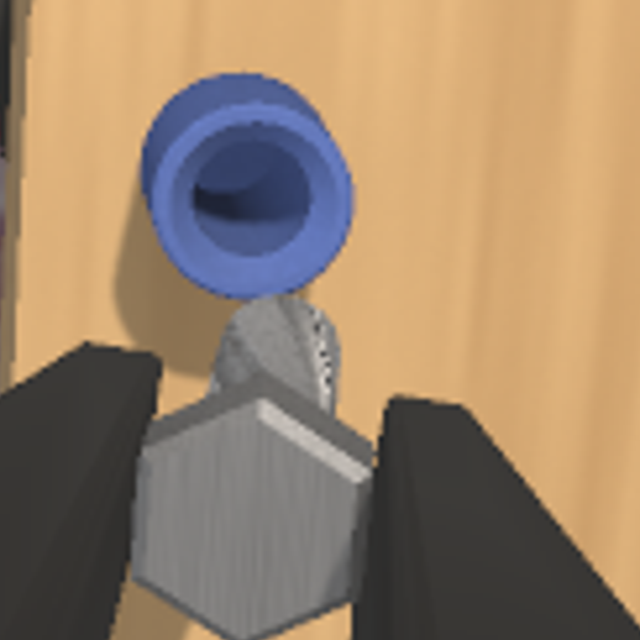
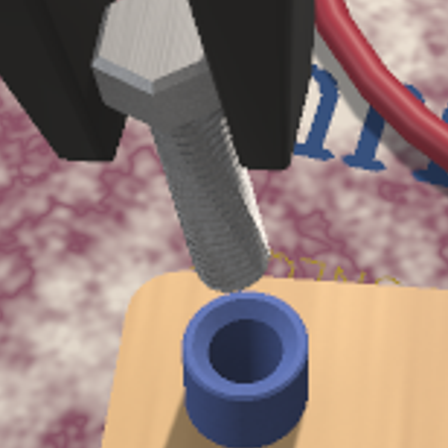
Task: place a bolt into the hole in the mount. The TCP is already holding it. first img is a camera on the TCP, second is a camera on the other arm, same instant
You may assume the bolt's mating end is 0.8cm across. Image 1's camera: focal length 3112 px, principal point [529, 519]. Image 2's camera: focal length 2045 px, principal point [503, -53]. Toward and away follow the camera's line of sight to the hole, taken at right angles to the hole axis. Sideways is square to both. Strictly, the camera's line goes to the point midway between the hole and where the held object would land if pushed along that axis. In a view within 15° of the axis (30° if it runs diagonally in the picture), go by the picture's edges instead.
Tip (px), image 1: [279, 351]
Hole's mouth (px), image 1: [254, 204]
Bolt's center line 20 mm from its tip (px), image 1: [264, 441]
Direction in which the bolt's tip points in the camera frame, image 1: [-0.03, -0.31, 0.95]
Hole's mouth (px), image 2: [245, 343]
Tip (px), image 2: [233, 262]
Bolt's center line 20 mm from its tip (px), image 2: [197, 141]
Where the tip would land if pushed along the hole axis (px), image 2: [236, 375]
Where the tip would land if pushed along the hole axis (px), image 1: [243, 263]
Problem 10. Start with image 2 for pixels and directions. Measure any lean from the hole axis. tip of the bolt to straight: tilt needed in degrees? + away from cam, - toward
+2°
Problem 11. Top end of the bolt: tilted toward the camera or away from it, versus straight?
Away
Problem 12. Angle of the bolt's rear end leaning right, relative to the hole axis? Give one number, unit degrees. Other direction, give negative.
-9
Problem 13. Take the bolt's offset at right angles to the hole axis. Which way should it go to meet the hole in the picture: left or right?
Right
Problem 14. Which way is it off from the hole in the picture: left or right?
Left
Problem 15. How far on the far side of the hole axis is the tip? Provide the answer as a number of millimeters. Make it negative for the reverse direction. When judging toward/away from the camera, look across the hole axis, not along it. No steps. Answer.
-4.2
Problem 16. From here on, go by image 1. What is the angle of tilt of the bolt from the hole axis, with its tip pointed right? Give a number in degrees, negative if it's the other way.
8
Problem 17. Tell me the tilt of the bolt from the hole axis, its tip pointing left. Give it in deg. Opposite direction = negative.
-8
